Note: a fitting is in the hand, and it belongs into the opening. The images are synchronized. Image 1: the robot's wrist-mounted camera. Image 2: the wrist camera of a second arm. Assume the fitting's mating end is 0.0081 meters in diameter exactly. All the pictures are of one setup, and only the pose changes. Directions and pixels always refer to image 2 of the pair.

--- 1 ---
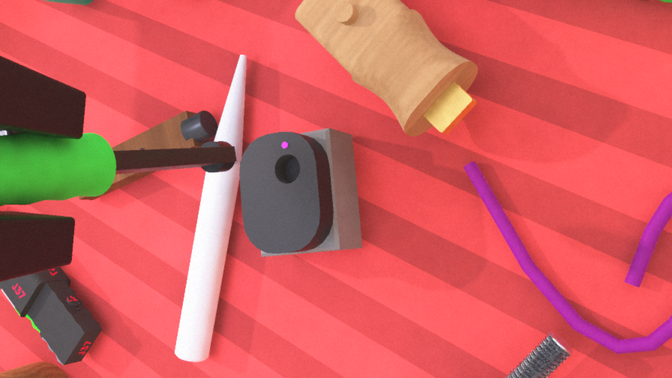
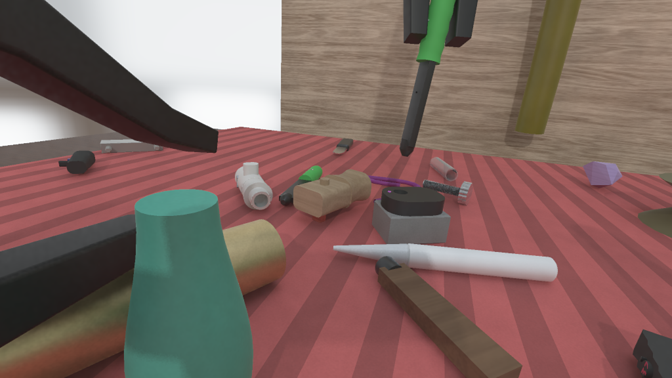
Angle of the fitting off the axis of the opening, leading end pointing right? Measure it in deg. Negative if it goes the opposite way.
-5.9
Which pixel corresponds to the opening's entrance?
[400, 191]
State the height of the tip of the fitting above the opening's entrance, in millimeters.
23.1 mm

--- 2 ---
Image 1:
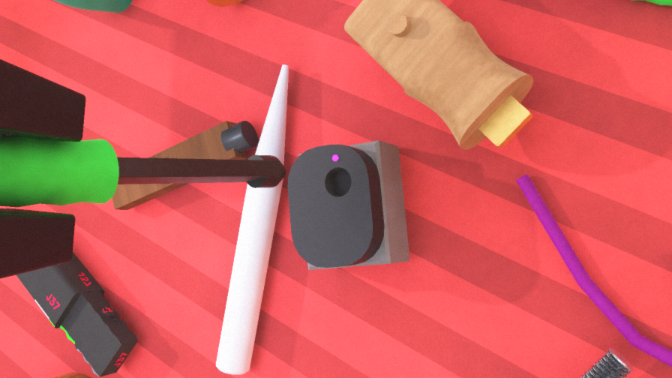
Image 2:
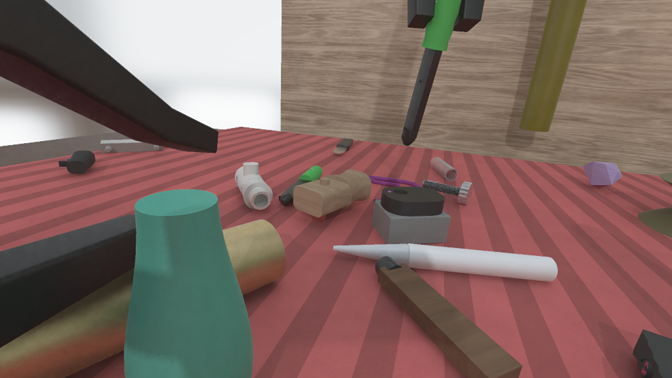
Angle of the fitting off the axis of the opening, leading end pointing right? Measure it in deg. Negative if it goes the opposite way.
-7.7
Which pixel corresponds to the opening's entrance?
[400, 191]
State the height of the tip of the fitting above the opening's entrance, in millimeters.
29.3 mm

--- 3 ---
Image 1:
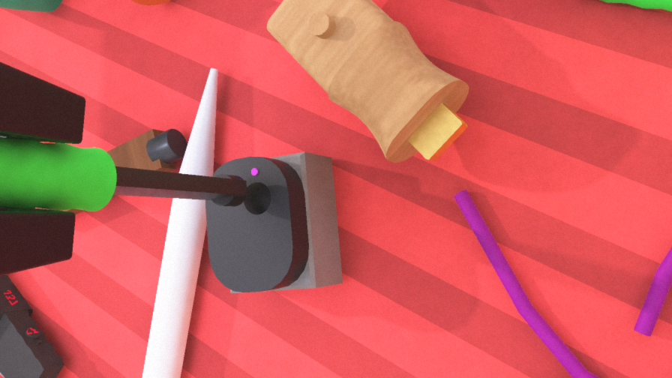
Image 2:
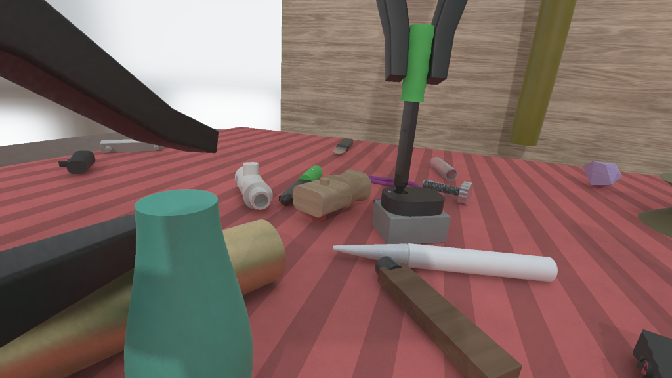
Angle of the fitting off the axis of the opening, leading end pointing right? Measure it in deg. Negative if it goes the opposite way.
0.0
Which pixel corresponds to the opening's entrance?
[400, 191]
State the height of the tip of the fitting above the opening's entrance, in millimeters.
2.2 mm

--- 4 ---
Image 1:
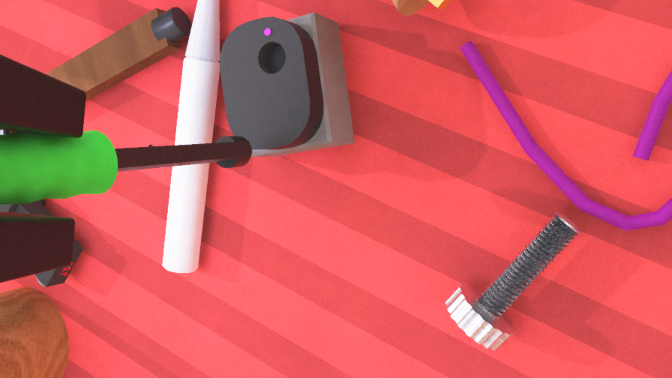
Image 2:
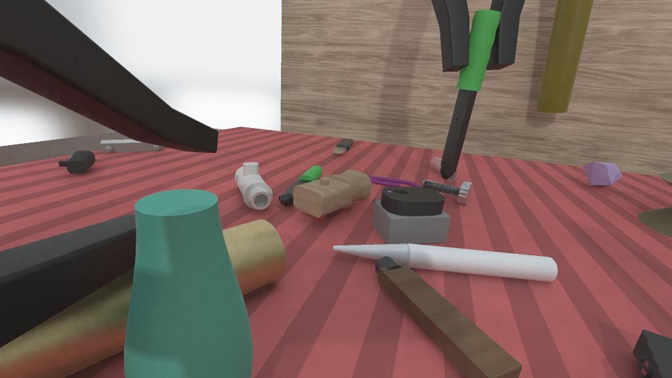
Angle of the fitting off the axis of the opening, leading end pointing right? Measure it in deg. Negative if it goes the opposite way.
-3.5
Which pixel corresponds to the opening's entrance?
[400, 191]
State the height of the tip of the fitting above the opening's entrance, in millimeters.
10.3 mm

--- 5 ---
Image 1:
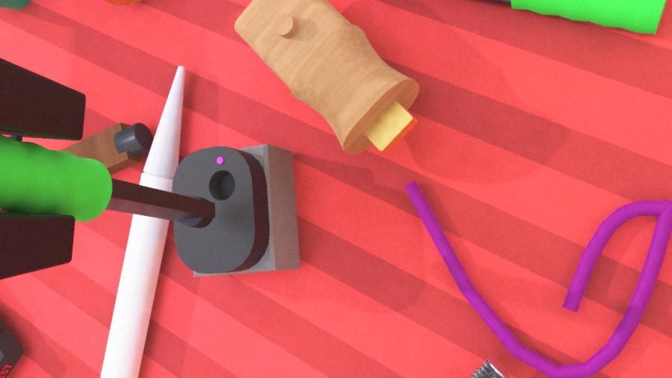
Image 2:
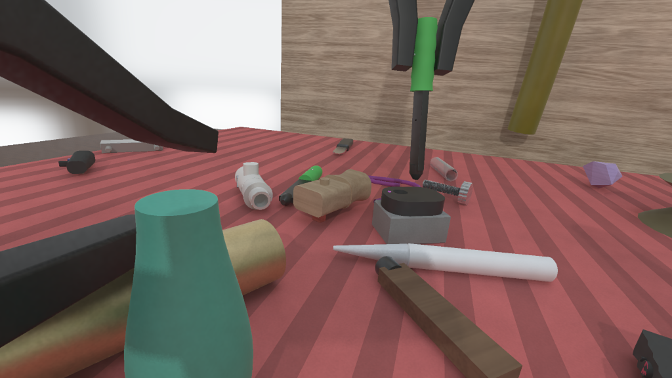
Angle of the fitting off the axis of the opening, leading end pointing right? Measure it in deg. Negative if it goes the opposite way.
4.7
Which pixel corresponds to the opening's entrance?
[400, 191]
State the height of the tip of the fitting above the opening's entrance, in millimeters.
8.1 mm
